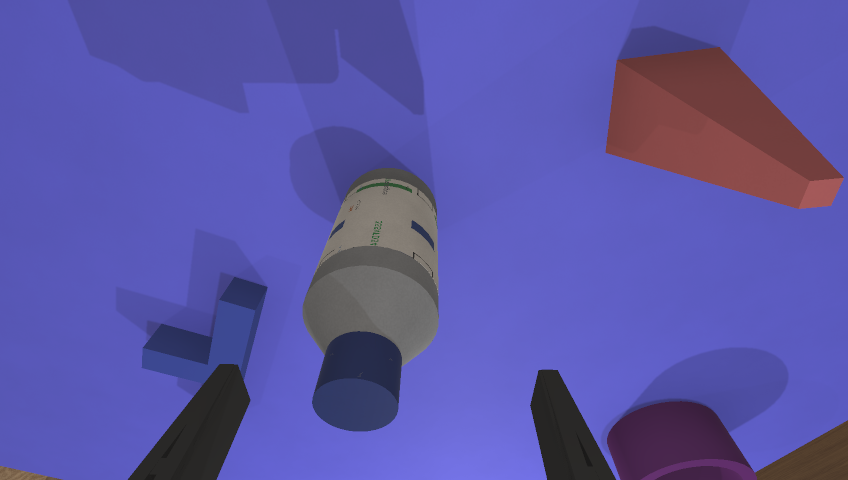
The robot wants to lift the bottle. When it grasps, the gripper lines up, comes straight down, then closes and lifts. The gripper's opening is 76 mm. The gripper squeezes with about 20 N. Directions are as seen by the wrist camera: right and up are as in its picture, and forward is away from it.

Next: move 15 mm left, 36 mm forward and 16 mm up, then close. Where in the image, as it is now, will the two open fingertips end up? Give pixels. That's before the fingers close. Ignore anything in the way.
[246, 302] and [462, 305]

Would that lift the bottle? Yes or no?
No
